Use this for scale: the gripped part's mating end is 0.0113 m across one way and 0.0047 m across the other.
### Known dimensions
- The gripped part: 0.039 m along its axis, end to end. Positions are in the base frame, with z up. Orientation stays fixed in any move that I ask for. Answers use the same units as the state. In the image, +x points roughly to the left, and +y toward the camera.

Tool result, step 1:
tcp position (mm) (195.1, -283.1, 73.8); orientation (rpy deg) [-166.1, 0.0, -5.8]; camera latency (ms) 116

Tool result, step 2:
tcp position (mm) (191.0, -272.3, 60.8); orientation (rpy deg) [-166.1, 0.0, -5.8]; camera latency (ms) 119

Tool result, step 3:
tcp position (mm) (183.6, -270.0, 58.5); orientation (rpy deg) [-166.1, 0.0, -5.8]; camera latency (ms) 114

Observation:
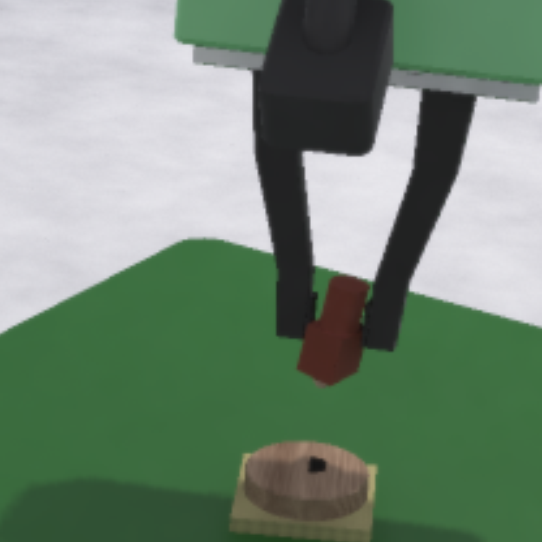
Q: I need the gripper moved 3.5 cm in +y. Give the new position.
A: (183.6, -235.0, 58.5)
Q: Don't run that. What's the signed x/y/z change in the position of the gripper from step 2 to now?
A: (-7.4, 2.3, -2.3)
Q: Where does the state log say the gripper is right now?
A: (183.6, -270.0, 58.5)
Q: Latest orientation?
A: [-166.1, 0.0, -5.8]
